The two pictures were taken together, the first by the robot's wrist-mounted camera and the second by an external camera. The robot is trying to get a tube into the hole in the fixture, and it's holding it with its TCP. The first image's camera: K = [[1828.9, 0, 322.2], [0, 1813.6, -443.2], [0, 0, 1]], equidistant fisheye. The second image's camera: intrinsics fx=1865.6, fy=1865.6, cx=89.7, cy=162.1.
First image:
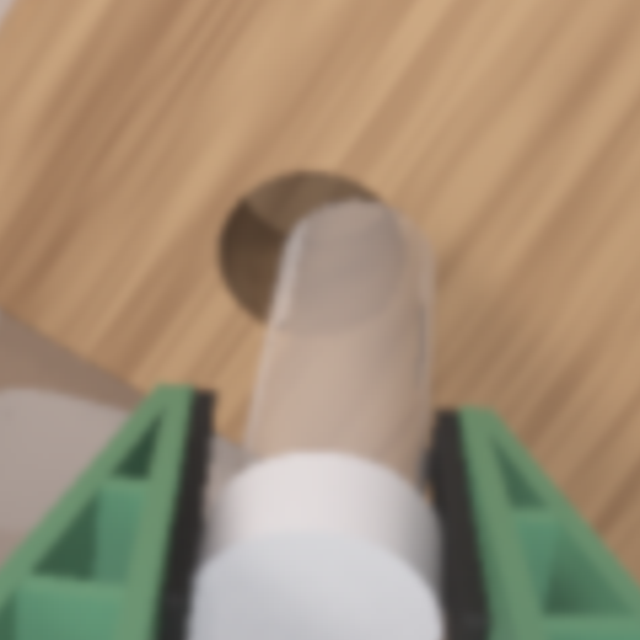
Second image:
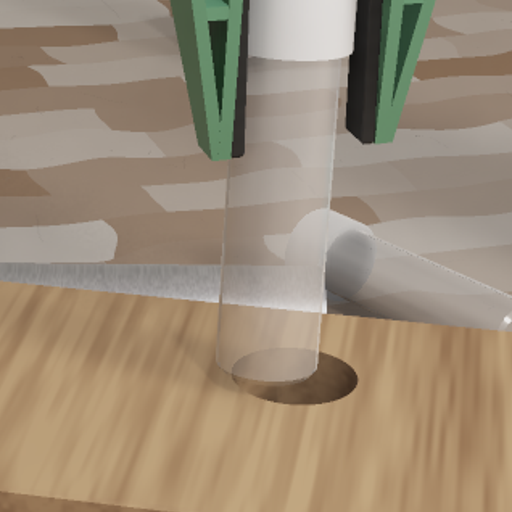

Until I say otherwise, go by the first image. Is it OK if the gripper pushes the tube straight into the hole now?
No. Swing the tube's rear end 3 deg right and 4 deg towards the camera, pivoting on its tip. Move the tube 5 mm left. Then slide it straight in.
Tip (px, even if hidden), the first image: [359, 263]
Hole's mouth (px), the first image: [311, 255]
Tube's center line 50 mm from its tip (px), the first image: [323, 542]
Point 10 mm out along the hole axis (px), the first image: [308, 295]
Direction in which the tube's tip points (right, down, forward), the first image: [0.08, -0.09, 0.99]
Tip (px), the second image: [265, 367]
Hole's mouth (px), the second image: [294, 375]
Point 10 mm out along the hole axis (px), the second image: [297, 317]
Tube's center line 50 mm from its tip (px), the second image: [288, 51]
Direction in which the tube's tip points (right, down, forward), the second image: [-0.04, 0.96, 0.28]
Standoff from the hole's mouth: 2 mm
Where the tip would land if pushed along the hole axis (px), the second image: [265, 380]
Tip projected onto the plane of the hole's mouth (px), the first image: [360, 254]
